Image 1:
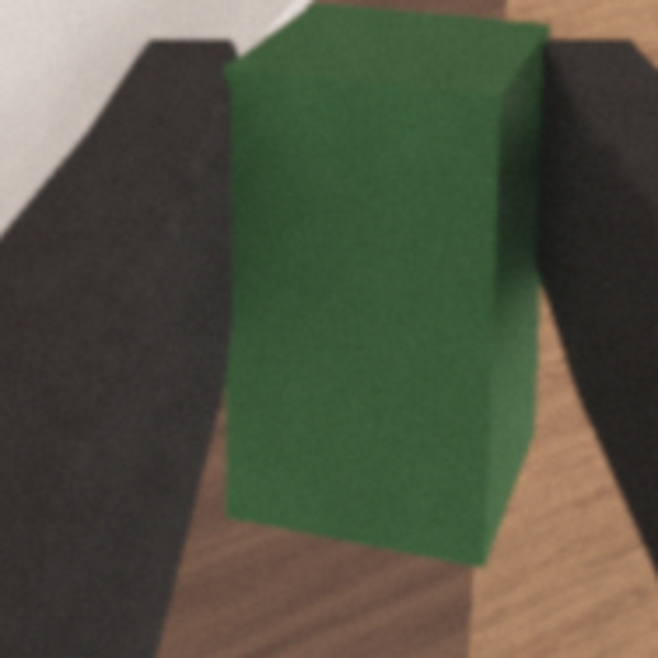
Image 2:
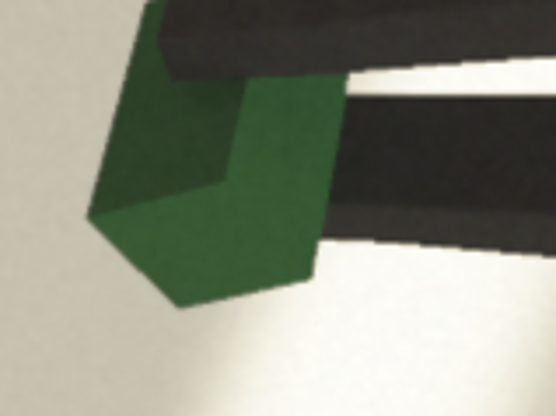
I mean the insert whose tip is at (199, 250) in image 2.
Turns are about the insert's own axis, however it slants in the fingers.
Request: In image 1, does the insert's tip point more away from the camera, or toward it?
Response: Away
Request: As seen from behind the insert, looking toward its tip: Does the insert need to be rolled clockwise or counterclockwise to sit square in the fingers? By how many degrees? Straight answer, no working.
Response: 18 degrees counterclockwise
